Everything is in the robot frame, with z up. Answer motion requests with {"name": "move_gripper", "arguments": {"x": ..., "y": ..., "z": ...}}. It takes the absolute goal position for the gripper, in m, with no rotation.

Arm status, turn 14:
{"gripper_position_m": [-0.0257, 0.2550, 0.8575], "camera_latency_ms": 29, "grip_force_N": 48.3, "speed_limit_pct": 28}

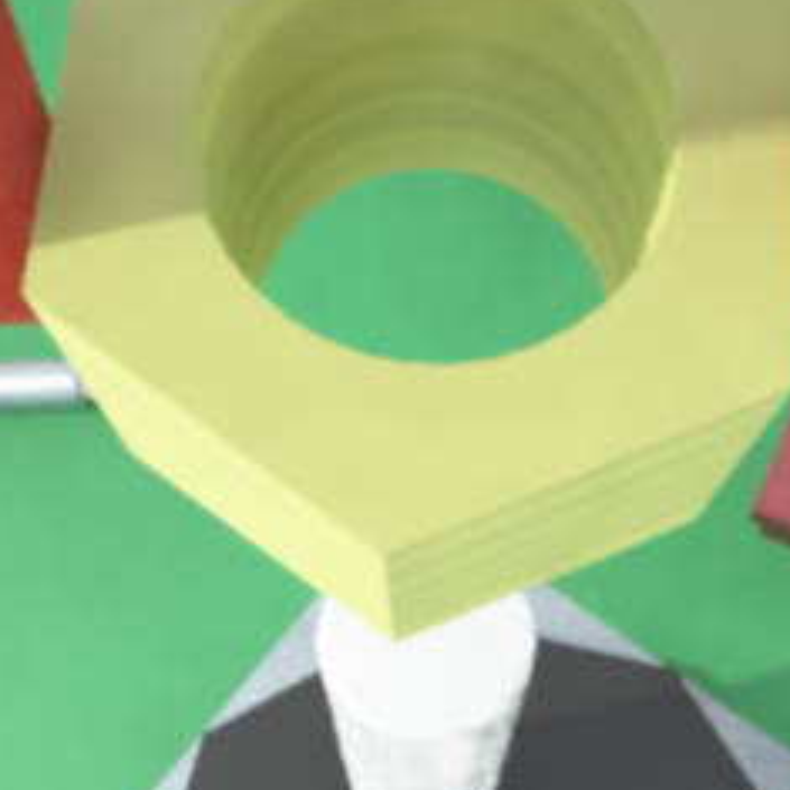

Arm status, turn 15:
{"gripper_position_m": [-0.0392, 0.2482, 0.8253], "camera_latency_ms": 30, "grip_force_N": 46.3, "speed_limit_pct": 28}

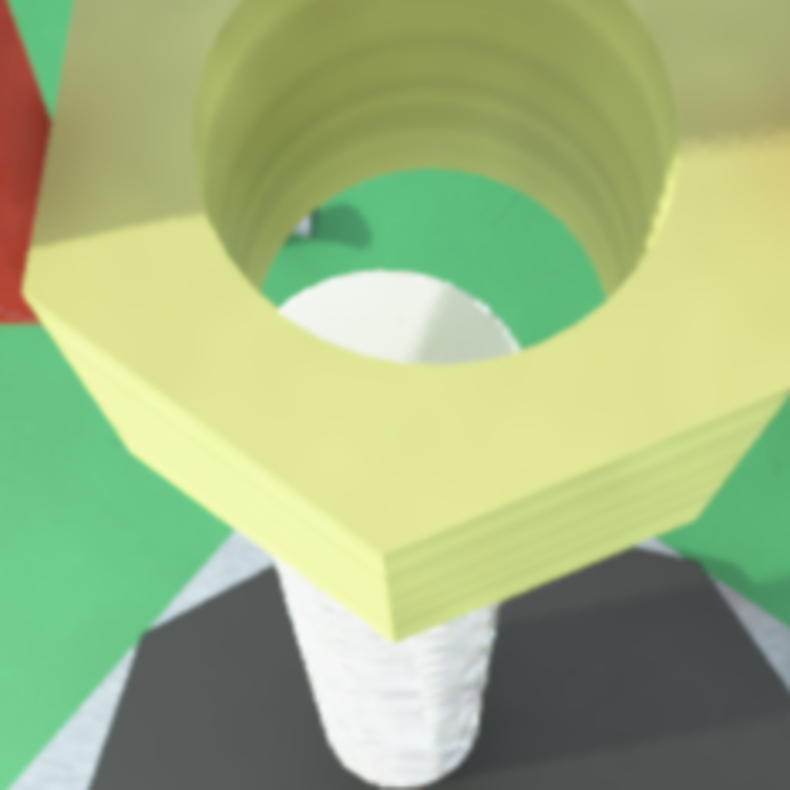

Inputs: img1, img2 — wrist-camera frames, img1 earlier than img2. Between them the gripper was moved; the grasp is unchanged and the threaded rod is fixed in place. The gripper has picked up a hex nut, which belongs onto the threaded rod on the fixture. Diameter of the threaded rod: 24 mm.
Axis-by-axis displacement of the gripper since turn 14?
[-0.0135, -0.0068, -0.0322]
